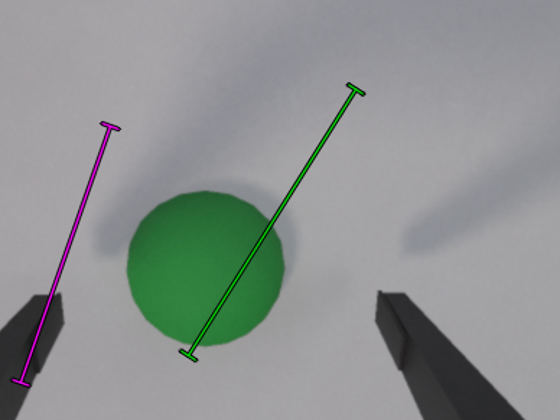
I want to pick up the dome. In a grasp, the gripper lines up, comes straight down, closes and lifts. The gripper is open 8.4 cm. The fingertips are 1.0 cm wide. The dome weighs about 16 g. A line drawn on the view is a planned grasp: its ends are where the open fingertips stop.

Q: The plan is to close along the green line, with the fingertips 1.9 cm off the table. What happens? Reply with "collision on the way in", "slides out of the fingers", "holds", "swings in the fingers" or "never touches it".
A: slides out of the fingers
